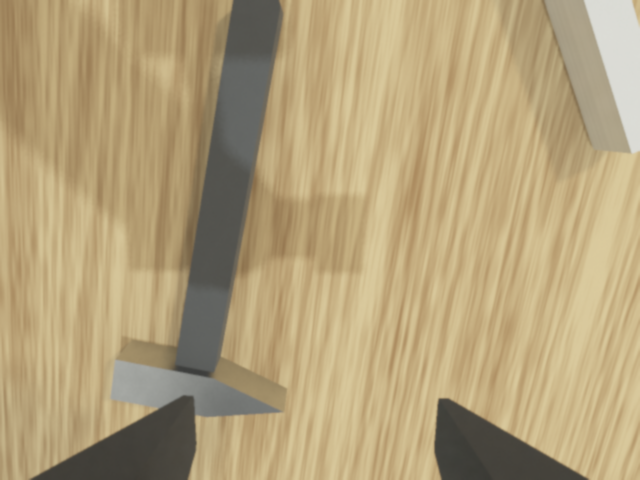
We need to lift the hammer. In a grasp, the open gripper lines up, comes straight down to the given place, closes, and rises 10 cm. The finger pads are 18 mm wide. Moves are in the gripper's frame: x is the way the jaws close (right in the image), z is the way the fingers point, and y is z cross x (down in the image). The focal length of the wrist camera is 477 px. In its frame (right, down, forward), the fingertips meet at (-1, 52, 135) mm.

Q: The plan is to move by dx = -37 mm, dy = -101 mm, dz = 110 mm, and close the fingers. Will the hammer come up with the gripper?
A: No.

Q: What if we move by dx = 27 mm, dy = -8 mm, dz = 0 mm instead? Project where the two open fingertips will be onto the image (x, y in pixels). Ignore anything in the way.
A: (289, 398) and (532, 401)

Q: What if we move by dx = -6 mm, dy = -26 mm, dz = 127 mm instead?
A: (241, 231) and (370, 232)

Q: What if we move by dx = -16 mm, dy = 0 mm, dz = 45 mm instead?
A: (181, 347) and (363, 349)

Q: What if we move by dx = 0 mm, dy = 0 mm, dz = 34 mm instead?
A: (219, 362) and (412, 364)
